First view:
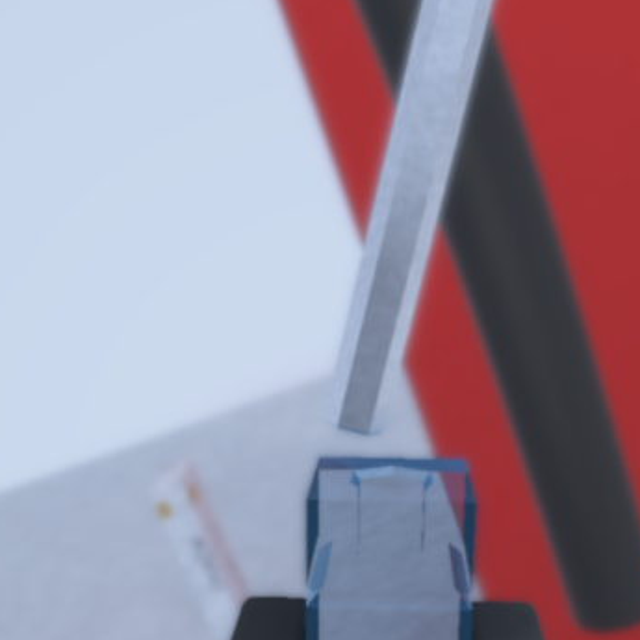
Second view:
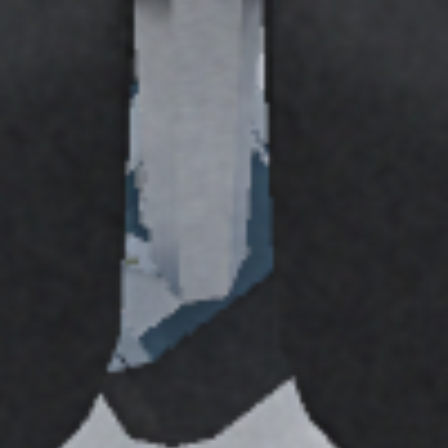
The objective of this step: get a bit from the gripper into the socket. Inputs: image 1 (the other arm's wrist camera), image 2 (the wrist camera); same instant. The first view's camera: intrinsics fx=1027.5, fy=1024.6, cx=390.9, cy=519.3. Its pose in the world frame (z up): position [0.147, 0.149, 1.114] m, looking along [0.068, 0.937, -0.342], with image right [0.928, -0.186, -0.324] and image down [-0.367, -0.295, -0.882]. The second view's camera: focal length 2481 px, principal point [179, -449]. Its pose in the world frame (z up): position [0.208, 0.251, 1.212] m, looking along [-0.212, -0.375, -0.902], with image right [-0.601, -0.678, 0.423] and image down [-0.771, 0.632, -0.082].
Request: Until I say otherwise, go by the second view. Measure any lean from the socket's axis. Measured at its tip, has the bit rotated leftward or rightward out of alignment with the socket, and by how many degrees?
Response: Rightward, 11°
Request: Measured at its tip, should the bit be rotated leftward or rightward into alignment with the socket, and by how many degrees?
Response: Leftward, 11°
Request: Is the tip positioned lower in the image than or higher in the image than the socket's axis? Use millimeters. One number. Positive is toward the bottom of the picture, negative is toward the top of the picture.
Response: +4
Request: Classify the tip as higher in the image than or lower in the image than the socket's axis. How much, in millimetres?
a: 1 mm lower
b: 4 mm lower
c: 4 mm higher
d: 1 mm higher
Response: b
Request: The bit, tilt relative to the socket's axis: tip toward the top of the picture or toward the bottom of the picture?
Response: Down
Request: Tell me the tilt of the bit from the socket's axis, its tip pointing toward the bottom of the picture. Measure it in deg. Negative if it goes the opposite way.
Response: +8
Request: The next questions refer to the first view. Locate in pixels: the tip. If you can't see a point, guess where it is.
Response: [352, 429]
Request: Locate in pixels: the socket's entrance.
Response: [391, 477]
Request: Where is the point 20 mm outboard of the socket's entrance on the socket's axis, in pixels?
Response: [397, 202]
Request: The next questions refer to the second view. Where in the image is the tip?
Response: [198, 259]
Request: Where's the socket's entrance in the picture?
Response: [186, 189]
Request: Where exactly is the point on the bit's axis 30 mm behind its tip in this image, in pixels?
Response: [198, 92]
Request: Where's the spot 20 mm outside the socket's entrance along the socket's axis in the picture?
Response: [268, 142]
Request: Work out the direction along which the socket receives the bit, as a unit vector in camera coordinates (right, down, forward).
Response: [-0.19, 0.35, 0.92]
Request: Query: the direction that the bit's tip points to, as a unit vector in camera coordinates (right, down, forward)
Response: [0.01, 0.48, 0.88]
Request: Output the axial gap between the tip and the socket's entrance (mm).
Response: 3 mm
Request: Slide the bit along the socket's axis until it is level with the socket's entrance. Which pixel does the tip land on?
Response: [186, 264]
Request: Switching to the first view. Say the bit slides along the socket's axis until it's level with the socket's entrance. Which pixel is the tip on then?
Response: [351, 469]
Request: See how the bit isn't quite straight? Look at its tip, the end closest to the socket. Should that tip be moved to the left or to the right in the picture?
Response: Right
